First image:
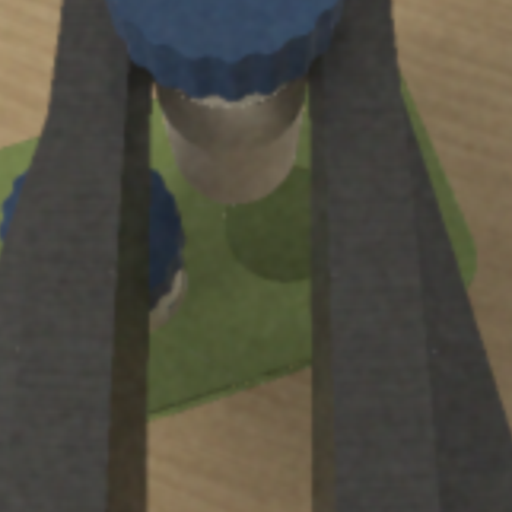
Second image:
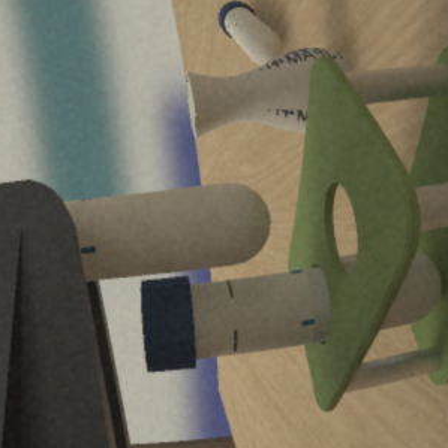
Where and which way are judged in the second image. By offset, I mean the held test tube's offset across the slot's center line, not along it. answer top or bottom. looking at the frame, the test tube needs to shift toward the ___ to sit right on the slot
bottom

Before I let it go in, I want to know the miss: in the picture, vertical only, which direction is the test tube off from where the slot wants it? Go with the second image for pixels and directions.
Up

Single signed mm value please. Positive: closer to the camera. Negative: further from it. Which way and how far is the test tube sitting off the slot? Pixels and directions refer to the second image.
-7.2

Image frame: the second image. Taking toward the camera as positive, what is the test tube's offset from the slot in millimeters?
-7.2 mm
